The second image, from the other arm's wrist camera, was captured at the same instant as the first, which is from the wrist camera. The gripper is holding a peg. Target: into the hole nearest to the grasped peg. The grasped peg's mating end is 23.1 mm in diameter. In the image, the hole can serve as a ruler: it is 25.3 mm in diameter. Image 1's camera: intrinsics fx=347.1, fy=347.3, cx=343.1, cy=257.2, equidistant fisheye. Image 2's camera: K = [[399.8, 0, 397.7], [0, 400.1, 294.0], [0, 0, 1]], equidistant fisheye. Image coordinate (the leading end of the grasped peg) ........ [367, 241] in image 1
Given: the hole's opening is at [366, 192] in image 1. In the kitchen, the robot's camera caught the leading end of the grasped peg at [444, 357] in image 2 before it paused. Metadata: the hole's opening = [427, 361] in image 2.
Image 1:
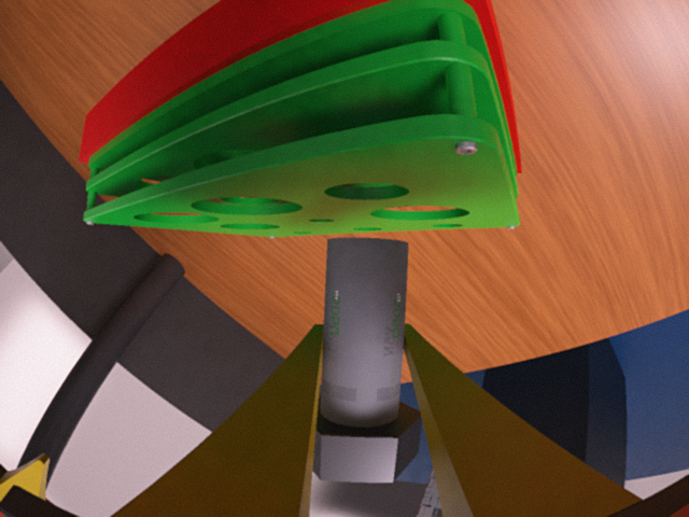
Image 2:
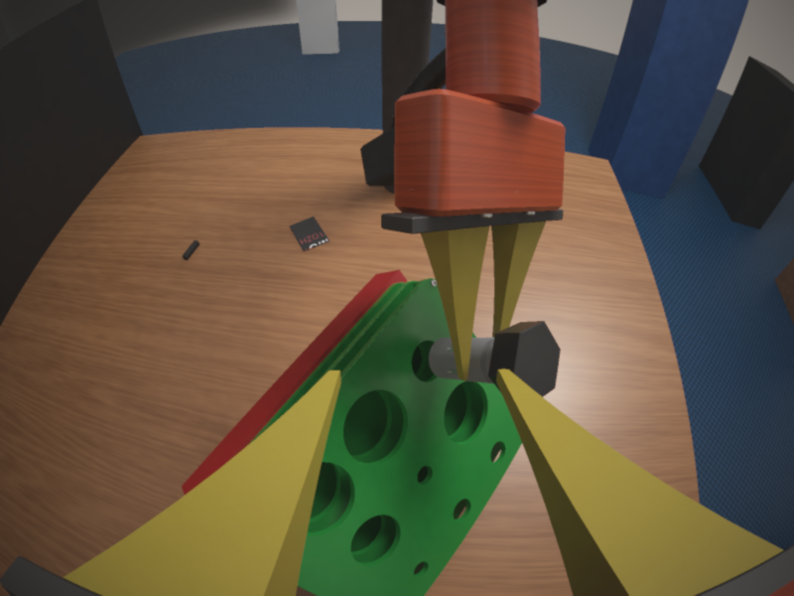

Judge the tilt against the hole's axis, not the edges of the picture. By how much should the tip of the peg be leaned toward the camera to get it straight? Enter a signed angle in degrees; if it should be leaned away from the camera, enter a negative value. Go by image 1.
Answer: 2°
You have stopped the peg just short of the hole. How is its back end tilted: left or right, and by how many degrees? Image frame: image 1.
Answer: Left, 2°
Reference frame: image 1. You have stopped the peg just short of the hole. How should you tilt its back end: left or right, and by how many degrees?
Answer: Right, 2°
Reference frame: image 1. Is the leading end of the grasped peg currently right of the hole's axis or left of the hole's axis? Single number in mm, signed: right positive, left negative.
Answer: 0.2
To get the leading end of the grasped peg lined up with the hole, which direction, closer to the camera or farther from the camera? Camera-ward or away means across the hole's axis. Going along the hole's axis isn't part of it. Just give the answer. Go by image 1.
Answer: Farther
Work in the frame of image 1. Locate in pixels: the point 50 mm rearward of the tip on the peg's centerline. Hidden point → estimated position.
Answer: [359, 411]
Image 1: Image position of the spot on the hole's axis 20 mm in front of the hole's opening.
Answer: [367, 260]
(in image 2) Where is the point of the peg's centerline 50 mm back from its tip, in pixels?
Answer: [513, 361]
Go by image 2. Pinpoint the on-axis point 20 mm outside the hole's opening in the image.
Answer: [451, 363]
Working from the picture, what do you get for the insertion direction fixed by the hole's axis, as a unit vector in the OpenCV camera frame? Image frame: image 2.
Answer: [-0.61, 0.06, 0.79]
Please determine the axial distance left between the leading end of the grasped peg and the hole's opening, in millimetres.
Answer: 14.9 mm
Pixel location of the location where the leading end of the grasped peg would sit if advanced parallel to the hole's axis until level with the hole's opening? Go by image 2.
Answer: [427, 356]
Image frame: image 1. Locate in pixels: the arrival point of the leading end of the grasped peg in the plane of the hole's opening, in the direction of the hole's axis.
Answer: [367, 190]
